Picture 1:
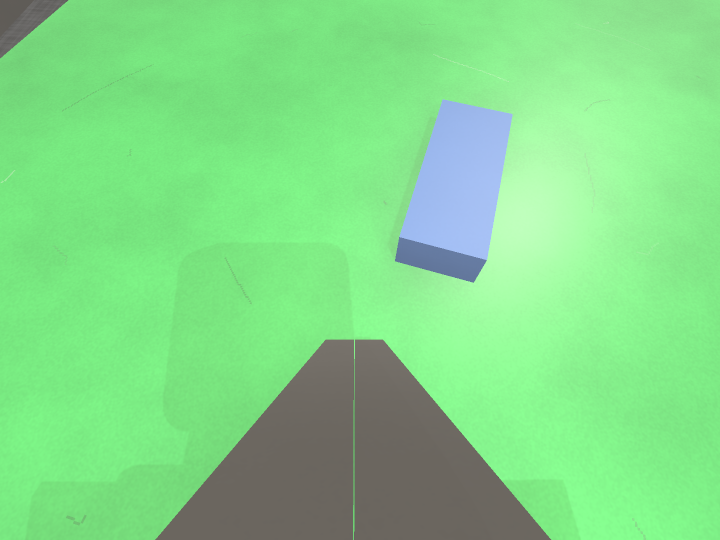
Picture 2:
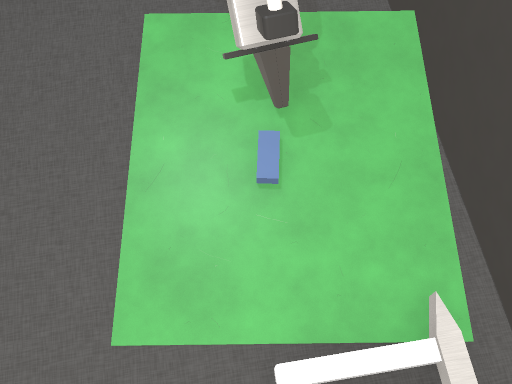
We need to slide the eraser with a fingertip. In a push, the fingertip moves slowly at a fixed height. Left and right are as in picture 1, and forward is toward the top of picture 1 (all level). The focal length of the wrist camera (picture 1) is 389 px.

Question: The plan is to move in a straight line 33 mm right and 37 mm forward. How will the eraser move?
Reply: It slides, and turns counterclockwise by about 15° (seen from above).
